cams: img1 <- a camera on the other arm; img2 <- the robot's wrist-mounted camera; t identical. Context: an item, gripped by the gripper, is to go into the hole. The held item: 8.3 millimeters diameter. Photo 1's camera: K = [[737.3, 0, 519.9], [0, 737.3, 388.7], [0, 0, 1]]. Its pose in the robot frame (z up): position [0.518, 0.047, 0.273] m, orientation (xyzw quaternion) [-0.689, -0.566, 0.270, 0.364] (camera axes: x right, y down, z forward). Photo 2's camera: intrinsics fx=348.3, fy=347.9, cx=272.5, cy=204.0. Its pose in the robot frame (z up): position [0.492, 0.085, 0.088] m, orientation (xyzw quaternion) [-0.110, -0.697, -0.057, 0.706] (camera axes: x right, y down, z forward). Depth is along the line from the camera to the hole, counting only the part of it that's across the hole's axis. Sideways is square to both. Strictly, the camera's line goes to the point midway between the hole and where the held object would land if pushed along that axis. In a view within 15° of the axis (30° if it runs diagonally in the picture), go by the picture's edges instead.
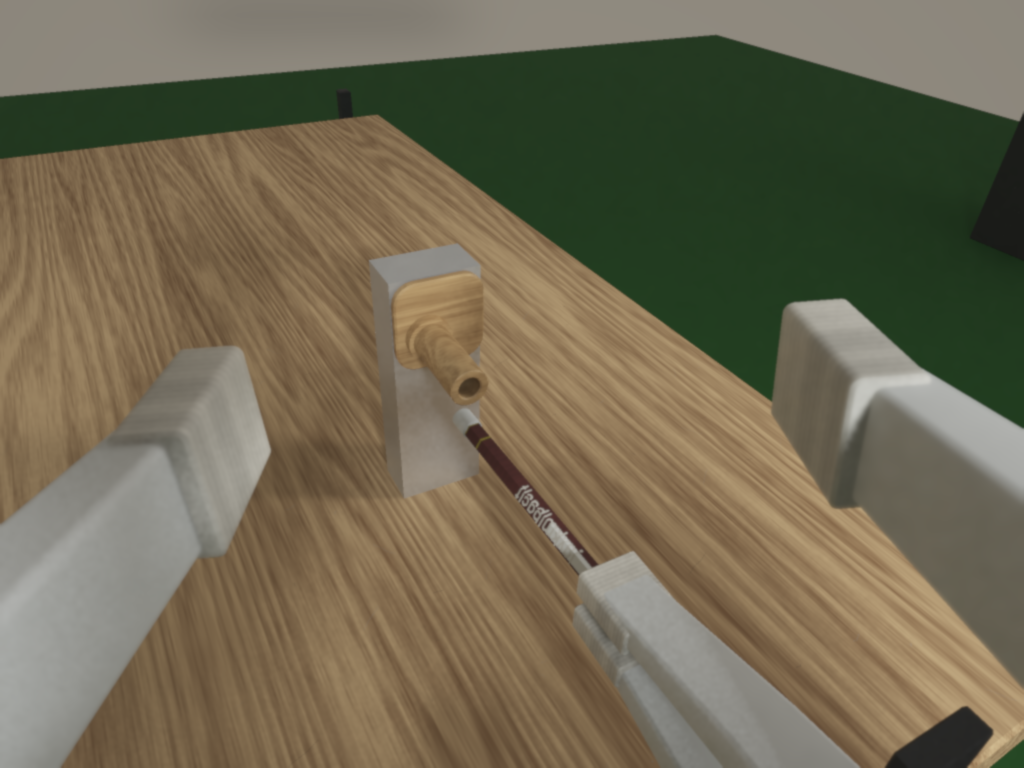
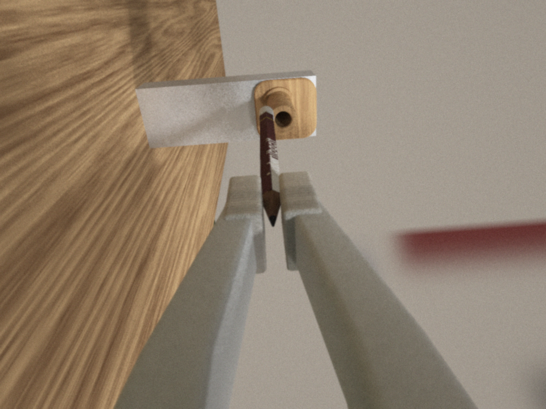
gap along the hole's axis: 0.31 cm
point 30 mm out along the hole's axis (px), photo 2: (286, 136)
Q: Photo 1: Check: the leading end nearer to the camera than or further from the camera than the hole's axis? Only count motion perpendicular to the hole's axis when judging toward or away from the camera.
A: further
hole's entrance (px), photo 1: (470, 388)
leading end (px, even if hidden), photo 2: (266, 112)
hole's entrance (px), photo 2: (283, 119)
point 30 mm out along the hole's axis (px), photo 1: (504, 431)
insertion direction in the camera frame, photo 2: [-0.04, -0.49, 0.87]
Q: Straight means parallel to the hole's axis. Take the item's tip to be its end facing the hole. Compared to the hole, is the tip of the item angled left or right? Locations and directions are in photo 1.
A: Left.
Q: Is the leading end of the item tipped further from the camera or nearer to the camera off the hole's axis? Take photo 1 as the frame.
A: nearer
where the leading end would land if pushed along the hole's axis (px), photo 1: (457, 411)
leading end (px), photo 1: (460, 415)
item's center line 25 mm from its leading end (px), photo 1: (490, 452)
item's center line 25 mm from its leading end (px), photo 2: (267, 127)
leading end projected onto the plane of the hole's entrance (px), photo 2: (266, 111)
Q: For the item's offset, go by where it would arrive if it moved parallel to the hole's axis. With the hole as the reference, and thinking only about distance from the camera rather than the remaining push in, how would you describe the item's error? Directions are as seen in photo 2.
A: Closer to the camera than the target
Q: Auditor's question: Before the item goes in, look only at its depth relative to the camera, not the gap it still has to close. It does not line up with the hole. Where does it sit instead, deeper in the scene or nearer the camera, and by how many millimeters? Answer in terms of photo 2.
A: Nearer the camera, 6.6 mm
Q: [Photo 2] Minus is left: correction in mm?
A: 9.0 mm
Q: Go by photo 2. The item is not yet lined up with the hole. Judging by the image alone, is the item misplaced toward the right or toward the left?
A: Toward the left
